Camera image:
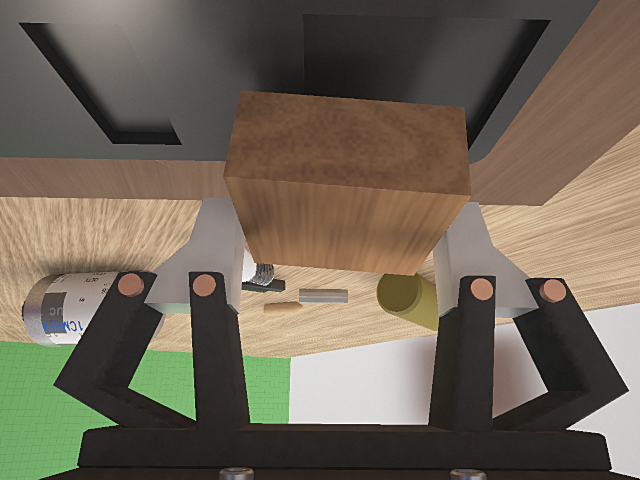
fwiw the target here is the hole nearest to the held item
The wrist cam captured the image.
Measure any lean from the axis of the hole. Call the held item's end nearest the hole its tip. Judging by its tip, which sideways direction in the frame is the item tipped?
Right
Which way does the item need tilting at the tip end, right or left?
Left
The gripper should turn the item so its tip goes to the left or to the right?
So the tip goes to the left.
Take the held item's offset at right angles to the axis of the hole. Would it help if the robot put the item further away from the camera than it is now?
No
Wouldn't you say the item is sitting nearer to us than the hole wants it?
No
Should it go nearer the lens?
Yes
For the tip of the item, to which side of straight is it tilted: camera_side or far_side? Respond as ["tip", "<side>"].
["tip", "far_side"]
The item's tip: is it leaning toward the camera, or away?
away
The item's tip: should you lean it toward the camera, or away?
toward
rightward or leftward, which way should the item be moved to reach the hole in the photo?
rightward
